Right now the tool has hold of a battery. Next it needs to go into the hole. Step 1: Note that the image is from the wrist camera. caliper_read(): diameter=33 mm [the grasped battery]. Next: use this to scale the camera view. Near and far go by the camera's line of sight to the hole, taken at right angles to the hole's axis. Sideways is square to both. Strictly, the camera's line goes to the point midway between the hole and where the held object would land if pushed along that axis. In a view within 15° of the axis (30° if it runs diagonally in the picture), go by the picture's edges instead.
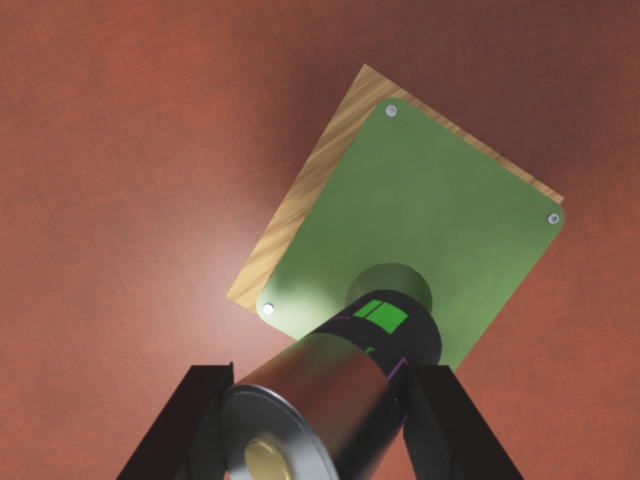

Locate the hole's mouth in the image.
(388, 305)

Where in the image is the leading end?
(392, 335)

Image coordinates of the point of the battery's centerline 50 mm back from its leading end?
(303, 429)

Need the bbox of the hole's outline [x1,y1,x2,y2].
[345, 262, 432, 345]

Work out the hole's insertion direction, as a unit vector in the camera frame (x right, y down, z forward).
[0.00, -0.18, 0.98]

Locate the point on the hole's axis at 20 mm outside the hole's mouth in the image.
(401, 327)

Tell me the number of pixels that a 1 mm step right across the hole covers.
2.6

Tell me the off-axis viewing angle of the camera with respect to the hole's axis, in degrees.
24°

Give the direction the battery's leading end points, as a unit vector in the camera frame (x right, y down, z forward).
[0.56, -0.18, 0.81]

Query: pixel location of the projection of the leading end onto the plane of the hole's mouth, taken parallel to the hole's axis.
(383, 316)

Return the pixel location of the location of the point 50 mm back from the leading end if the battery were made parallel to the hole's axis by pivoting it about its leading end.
(447, 454)

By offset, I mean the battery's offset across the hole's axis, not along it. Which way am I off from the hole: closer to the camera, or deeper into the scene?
Deeper into the scene.

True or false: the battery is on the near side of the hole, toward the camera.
False
